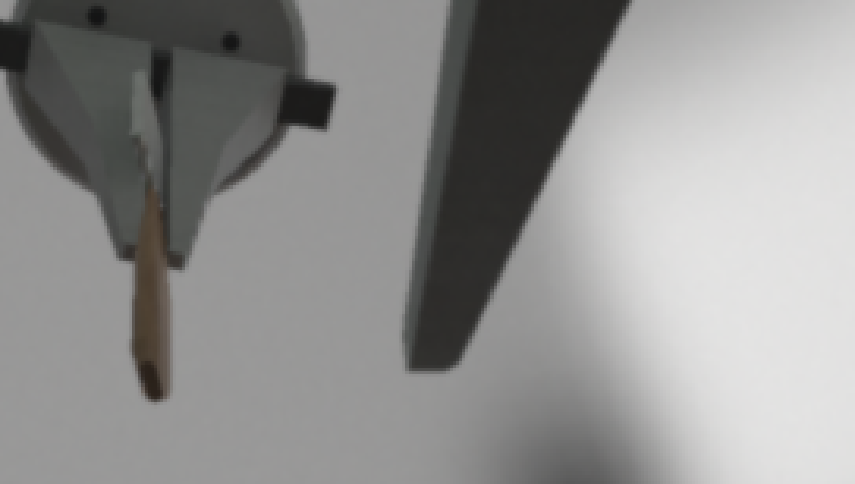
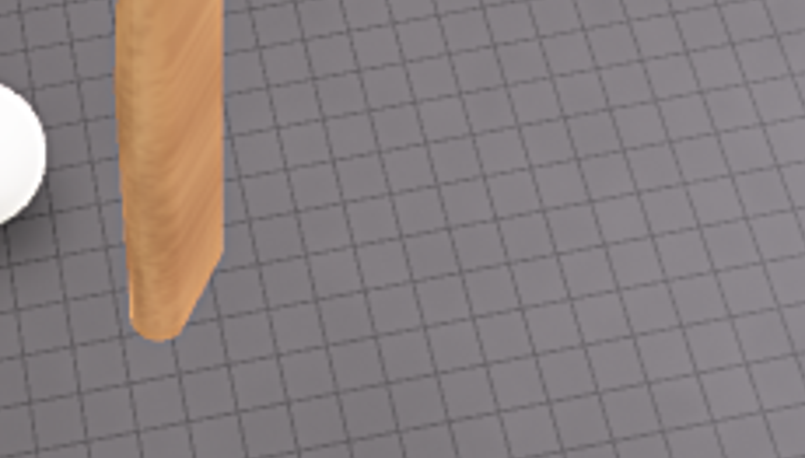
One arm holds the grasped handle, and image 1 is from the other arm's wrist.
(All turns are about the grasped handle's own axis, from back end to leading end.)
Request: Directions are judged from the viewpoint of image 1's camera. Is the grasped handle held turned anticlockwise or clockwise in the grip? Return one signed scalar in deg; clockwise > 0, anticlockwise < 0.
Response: -24

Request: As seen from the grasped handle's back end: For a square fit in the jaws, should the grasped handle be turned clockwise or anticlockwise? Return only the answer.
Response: Anticlockwise

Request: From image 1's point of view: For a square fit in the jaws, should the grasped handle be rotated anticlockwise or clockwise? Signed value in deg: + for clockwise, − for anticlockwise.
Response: 24

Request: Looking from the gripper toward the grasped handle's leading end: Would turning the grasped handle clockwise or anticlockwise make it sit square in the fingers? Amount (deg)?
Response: 24° anticlockwise
